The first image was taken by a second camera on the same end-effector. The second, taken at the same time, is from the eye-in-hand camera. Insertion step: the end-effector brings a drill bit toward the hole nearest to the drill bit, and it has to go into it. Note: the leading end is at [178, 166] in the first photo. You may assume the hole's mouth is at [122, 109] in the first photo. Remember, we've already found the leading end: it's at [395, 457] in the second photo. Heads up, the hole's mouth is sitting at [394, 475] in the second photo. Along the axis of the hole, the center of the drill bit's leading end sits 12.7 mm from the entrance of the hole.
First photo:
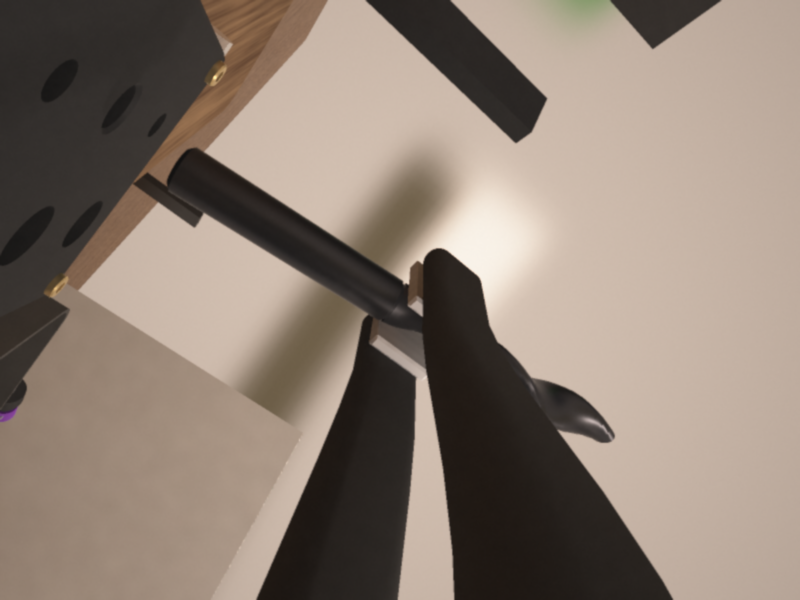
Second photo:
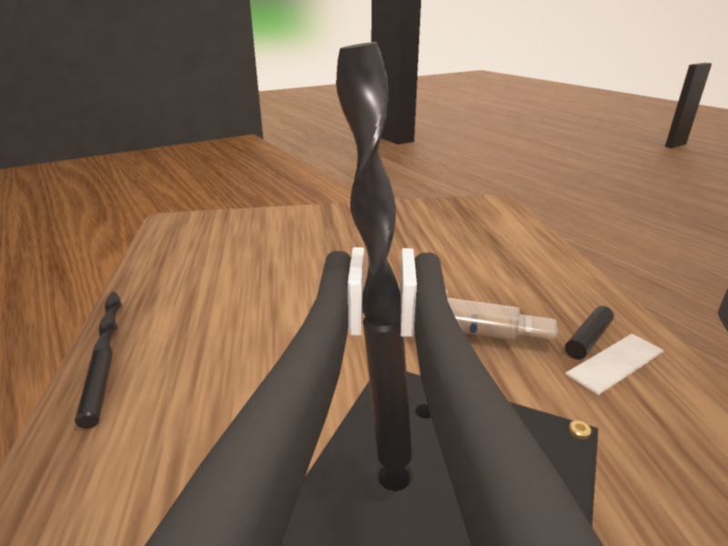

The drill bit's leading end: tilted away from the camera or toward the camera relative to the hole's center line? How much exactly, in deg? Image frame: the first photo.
Away, 2 deg
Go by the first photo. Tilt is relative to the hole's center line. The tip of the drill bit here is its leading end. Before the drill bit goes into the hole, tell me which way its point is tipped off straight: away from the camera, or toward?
Away
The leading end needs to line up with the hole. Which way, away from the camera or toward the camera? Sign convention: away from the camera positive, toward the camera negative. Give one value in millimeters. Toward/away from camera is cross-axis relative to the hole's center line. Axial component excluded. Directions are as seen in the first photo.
4.4
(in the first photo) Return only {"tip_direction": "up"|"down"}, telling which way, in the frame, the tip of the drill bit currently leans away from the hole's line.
{"tip_direction": "down"}
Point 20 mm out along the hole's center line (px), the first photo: [225, 187]
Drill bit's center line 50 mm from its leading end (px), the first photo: [423, 321]
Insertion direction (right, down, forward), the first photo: [-0.76, -0.58, -0.29]
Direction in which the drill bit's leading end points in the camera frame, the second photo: [0.09, 0.87, 0.48]
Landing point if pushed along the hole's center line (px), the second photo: [393, 490]
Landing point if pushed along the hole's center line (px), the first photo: [107, 114]
